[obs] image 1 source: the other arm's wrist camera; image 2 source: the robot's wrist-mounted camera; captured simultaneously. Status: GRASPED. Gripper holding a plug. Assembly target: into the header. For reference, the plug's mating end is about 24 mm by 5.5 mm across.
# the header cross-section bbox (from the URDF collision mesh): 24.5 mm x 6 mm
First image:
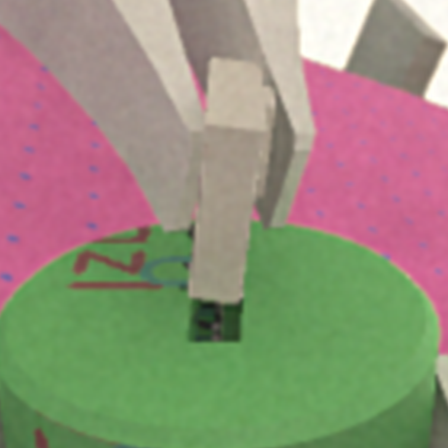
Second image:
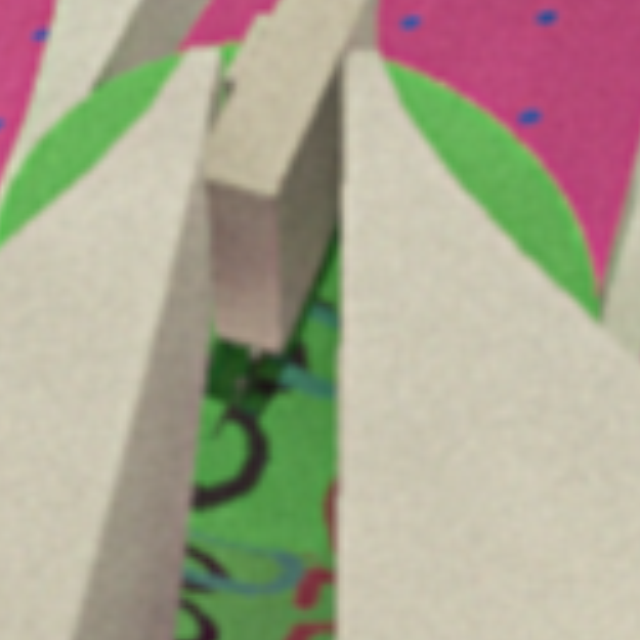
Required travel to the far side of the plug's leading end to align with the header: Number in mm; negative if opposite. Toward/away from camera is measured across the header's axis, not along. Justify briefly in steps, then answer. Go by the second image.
The second image: leading end at (300, 225), header at (283, 284)
The first image: leading end at (216, 254), header at (218, 289)
Let g be the gap along the axis, d the offset away from the second image's camera, and s the offset to the right in the second image
s ≈ 0.5 mm
In the second image it looks 4.8 mm out along the axis: 0.6 g + 0.8 d = 4.8
In the first image it looks 4.0 mm out along the axis: 0.88 g - 0.47 d - 0.08 s = 4.0
Solving: g = 5.6 mm, d = 1.8 mm
=> -1.8
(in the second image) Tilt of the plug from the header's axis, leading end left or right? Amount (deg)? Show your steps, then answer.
Leading end at (300, 225)
10 mm back along its center line: (297, 142)
If it were straight, that would be at (315, 144)
The difference has a component of 17.5 px left
At about 13.07 px/mm, that's 17.5 / 13.07 = 1.3 mm
Its rear end leans asin(1.3 / 10) = 7° that way, so its leading end points right
=> 7° right
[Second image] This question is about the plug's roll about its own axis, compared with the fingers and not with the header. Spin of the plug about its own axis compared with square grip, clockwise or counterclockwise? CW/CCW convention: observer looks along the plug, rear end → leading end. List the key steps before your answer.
Across its leading end, its midline runs from (268, 217) to (332, 234)
Square in the fingers, that would run from (266, 225) to (334, 226)
So it's rolled about 18° clockwise
=> Clockwise
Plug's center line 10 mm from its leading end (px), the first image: (225, 172)
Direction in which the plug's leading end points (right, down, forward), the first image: [-0.13, 0.89, 0.44]
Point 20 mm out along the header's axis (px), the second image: (312, 121)
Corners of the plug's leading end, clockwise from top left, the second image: (316, 113), (377, 128), (281, 355), (213, 336)
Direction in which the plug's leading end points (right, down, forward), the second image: [0.01, 0.77, 0.64]
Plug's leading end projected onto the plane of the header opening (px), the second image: (292, 268)
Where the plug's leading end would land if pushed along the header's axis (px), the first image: (217, 296)
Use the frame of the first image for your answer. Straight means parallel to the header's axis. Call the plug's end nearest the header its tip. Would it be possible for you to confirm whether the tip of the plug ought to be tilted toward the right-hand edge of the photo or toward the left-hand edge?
It ought to be tilted toward the right-hand edge.
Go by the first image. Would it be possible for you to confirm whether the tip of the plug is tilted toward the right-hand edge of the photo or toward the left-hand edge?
It is tilted toward the left-hand edge.
